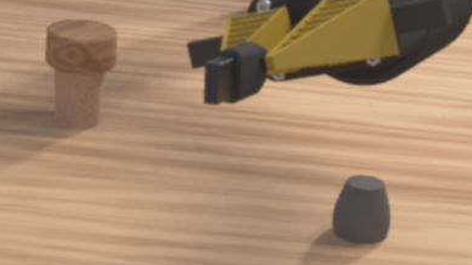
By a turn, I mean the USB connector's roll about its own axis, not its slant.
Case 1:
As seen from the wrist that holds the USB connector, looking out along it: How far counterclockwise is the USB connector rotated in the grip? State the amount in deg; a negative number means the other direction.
16
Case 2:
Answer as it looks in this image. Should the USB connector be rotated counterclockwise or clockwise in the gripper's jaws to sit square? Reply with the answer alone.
Counterclockwise
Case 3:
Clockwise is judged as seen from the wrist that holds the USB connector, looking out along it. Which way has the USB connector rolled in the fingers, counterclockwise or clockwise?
Counterclockwise
